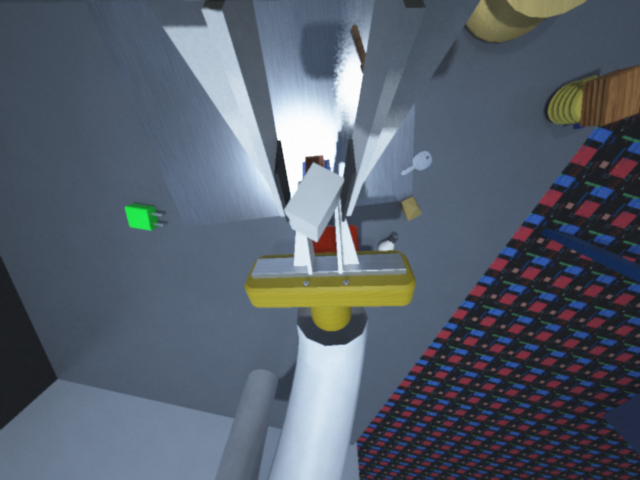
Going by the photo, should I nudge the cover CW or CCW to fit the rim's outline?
Nudge it 30° CCW.

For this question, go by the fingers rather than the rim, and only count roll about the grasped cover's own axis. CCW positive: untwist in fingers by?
+29°

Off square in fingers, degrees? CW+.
+29°

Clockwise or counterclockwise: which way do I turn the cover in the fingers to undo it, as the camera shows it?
counterclockwise

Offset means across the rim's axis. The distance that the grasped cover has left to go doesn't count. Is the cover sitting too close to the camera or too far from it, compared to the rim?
Too close

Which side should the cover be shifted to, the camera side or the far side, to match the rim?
The far side, 32.1 mm.

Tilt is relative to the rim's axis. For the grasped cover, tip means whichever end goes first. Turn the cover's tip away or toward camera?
toward

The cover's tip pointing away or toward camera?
away

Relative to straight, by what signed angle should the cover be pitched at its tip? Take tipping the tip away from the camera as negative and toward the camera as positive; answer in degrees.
+6°

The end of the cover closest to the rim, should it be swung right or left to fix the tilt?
It should be swung right.
